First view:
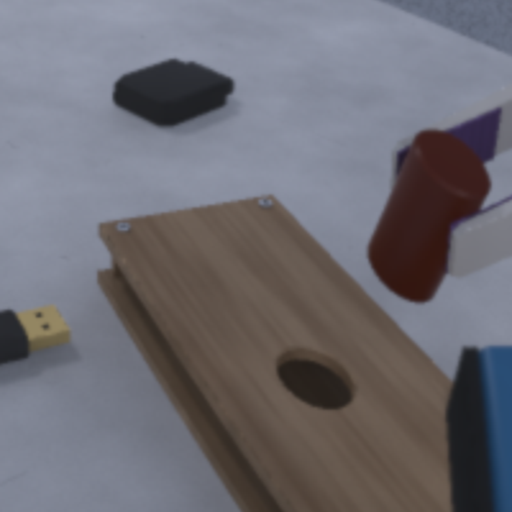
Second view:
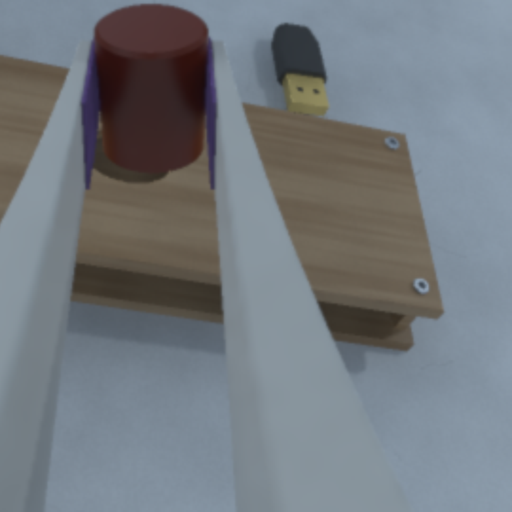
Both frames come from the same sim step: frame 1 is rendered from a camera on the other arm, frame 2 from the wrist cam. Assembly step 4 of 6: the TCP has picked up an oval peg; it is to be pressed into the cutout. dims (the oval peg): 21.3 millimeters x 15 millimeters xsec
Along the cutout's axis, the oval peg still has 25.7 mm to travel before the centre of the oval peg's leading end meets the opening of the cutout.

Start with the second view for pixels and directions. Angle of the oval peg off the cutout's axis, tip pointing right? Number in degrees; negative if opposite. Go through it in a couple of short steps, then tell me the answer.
Tip at (153, 147)
30 mm back along its center line: (151, 44)
If it were straight, that would be at (193, 49)
The difference has a component of 40.5 px left
At about 5.32 px/mm, that's 40.5 / 5.32 = 7.6 mm
Its top leans asin(7.6 / 30) = 15° that way, so its tip points right
Final answer: 15

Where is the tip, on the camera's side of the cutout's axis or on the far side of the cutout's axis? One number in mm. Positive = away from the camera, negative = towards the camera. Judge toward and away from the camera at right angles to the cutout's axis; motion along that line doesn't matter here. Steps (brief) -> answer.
The second view: tip at (153, 147), cutout at (127, 153)
The first view: tip at (401, 270), cutout at (316, 376)
Let g be the gap along the axis, d the offset away from the second view's camera, and s the offset to the right in the second view
s ≈ 4.9 mm
In the second view it looks 3.1 mm out along the axis: 0.65 g + 0.76 d - 0.01 s = 3.1
In the first view it looks 27.1 mm out along the axis: 0.77 g - 0.24 d + 0.59 s = 27.1
Solving: g = 25.8 mm, d = -18.0 mm
Final answer: -18.0
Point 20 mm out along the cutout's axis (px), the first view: (328, 307)
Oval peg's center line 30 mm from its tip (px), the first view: (446, 175)
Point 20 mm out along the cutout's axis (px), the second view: (147, 100)
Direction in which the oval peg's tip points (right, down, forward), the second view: [0.00, 0.70, 0.72]
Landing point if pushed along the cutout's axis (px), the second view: (125, 216)
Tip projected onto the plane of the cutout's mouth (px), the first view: (381, 357)
